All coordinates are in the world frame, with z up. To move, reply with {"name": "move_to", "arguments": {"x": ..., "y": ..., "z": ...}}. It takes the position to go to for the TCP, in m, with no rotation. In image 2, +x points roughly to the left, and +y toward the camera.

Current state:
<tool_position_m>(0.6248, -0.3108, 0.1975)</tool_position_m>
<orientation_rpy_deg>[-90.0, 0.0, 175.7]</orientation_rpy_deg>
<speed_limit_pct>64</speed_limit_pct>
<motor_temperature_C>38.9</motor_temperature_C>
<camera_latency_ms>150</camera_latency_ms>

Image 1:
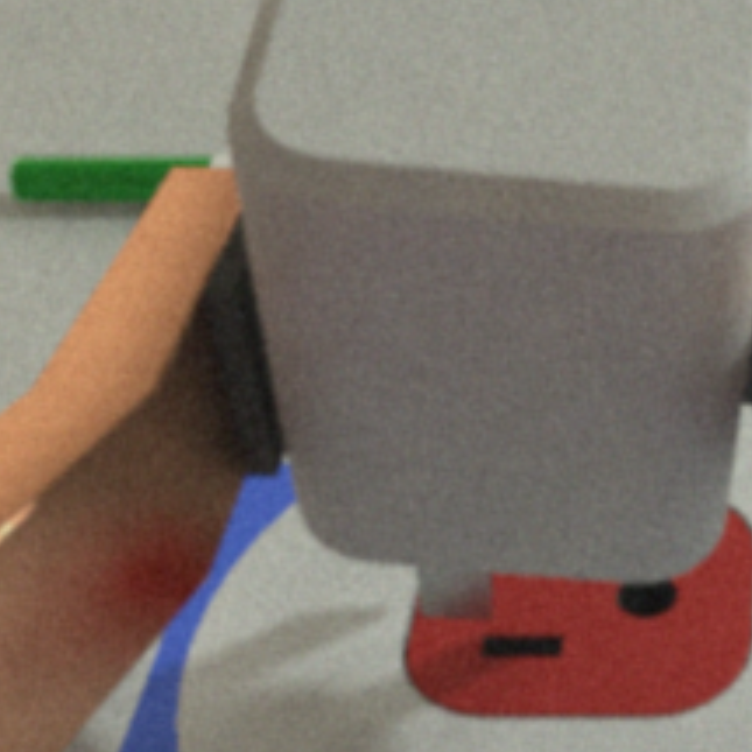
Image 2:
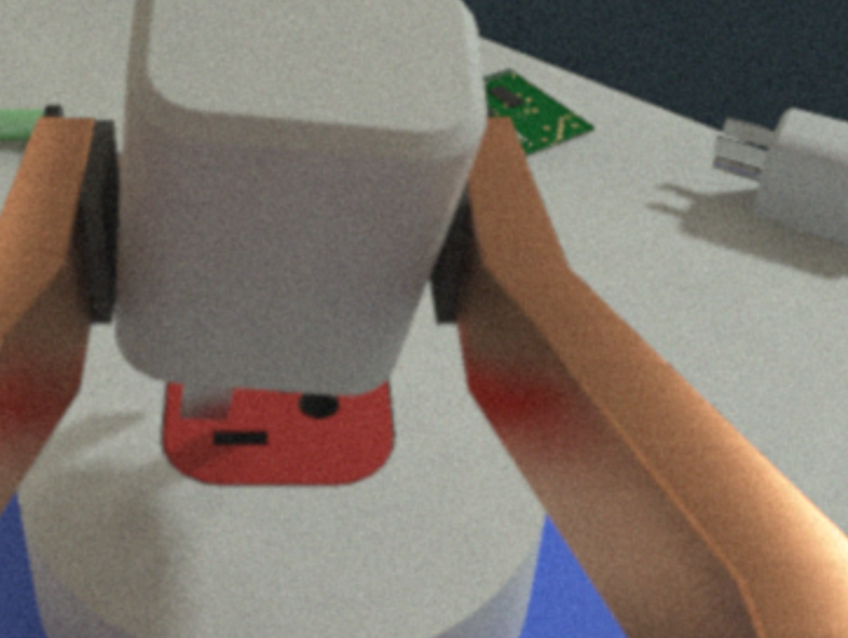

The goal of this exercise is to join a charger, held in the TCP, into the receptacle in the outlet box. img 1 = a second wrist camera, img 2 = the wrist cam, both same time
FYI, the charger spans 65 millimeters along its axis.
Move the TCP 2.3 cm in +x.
{"name": "move_to", "arguments": {"x": 0.6478, "y": -0.3108, "z": 0.1975}}
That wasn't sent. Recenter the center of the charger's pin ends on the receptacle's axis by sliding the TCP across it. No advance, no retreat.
{"name": "move_to", "arguments": {"x": 0.6199, "y": -0.3128, "z": 0.1975}}
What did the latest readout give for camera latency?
150 ms
